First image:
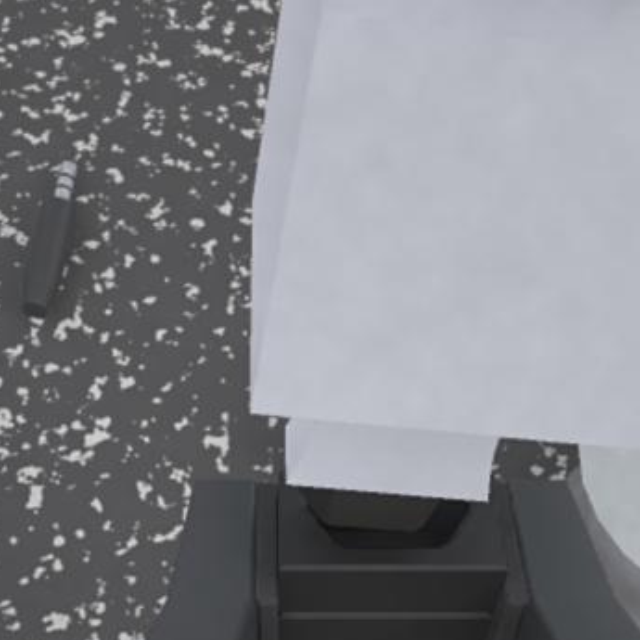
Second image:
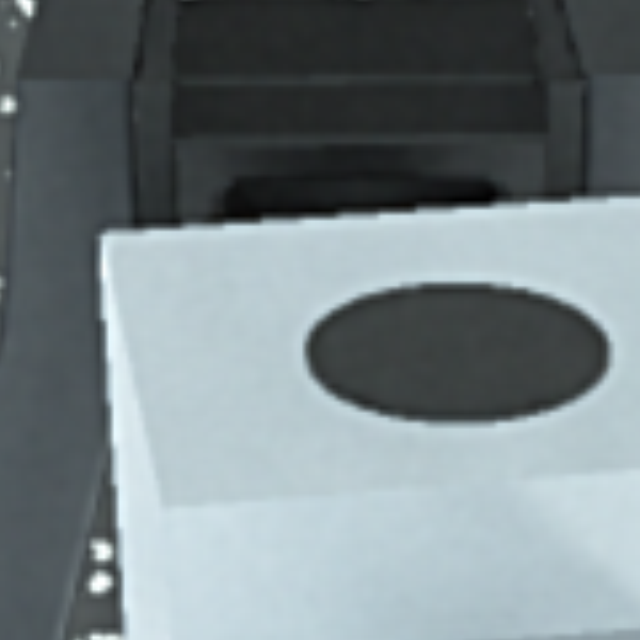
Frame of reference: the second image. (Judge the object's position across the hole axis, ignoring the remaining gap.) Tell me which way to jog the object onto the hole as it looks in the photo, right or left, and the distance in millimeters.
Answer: Right, 2 millimeters
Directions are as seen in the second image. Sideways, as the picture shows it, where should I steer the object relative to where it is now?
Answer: Further right
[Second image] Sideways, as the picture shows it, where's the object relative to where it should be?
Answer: Too far left
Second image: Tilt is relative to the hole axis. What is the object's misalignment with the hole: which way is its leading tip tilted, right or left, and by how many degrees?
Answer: Left, 8 degrees
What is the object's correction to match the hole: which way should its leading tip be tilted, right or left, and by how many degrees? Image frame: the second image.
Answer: Right, 8 degrees
